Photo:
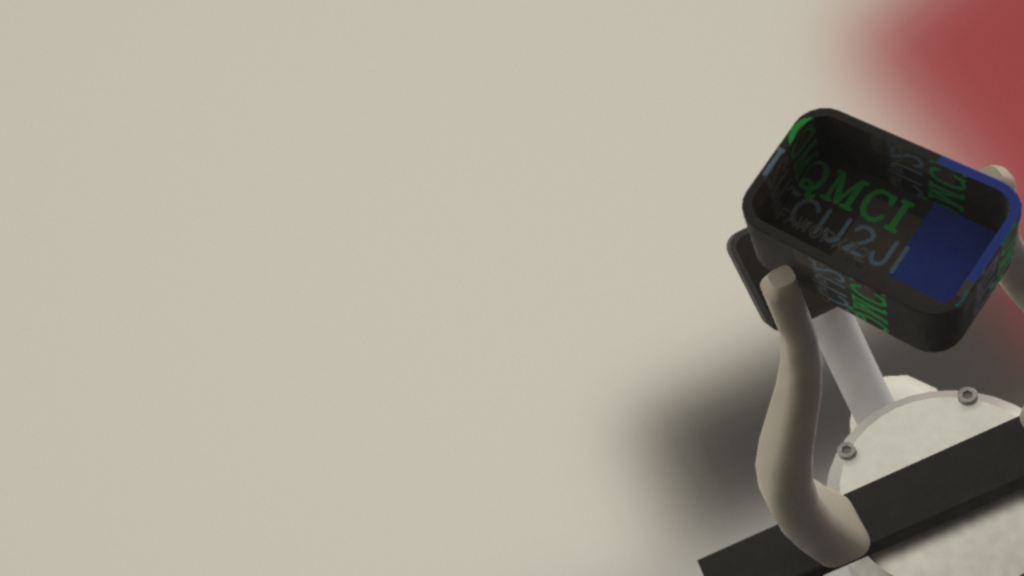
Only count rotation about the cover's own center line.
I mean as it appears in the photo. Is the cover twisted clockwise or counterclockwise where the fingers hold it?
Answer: Counterclockwise
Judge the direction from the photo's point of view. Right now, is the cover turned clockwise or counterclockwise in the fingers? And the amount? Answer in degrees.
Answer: 31 deg counterclockwise
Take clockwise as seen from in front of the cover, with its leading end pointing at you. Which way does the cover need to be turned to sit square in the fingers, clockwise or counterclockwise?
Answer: Clockwise
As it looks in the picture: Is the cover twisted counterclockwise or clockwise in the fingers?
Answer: Counterclockwise
